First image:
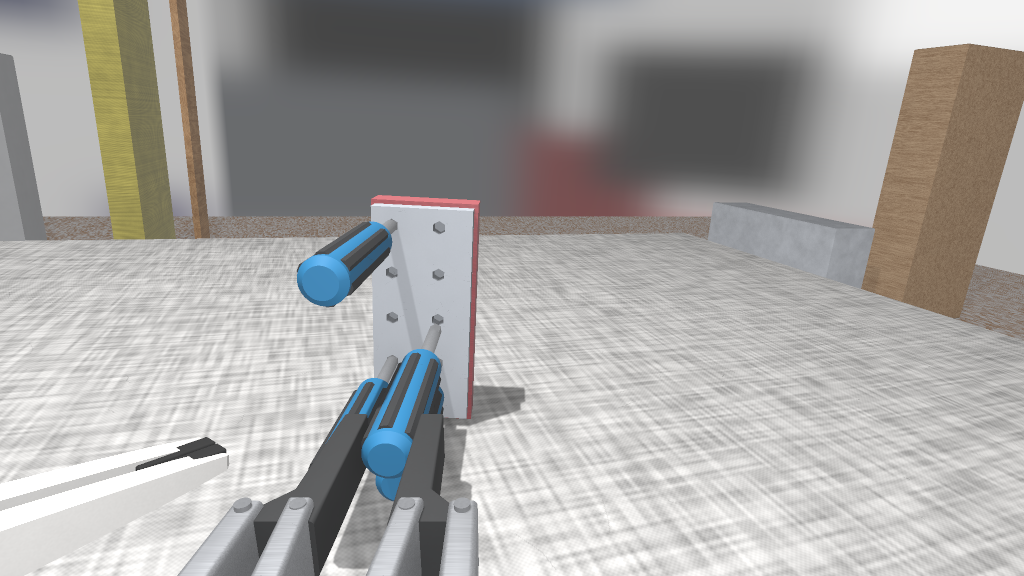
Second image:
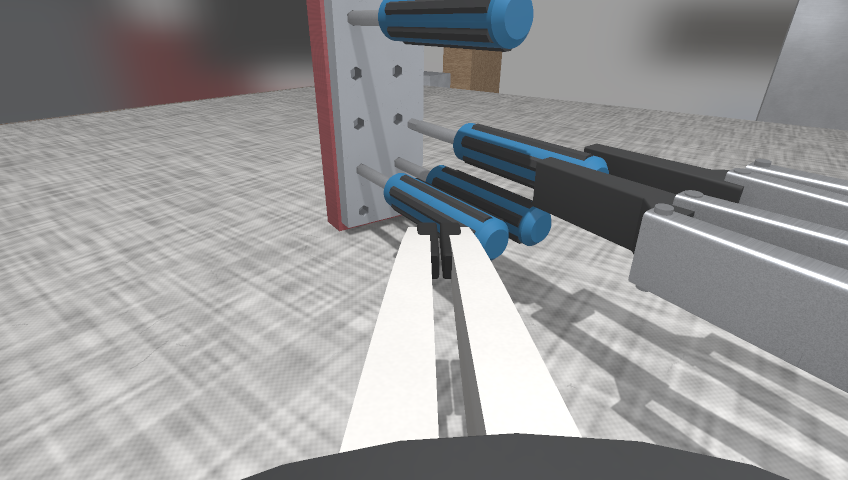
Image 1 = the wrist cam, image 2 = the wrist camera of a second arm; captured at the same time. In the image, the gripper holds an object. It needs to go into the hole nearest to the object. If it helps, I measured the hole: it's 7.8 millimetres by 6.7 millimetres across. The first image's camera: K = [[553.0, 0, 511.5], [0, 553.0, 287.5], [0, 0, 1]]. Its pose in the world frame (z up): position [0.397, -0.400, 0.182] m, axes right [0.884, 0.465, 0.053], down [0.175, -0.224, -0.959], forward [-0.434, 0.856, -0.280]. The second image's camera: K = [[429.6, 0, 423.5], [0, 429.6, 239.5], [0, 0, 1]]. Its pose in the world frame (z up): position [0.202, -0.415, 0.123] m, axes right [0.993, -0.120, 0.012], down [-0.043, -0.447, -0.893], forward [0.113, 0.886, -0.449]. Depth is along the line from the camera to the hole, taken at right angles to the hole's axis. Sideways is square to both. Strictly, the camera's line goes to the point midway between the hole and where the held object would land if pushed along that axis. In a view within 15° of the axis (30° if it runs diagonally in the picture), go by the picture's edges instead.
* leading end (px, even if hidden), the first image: (435, 329)
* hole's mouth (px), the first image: (437, 320)
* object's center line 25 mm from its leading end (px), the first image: (429, 345)
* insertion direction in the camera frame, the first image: [0.00, -0.28, 0.96]
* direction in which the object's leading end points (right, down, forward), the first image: [0.00, -0.28, 0.96]
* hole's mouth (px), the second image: (398, 119)
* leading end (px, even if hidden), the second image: (411, 123)
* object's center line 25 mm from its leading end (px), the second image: (436, 131)
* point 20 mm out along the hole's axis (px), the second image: (416, 125)
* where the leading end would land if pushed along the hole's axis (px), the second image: (399, 119)
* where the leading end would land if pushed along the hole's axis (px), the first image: (439, 320)
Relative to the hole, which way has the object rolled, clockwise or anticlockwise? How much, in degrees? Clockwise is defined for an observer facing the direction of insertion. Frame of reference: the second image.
3° anticlockwise
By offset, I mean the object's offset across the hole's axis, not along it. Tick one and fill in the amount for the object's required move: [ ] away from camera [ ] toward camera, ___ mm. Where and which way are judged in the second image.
Toward camera, 0.9 mm
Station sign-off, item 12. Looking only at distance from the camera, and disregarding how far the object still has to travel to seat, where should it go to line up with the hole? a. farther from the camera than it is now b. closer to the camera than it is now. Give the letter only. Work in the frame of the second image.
b
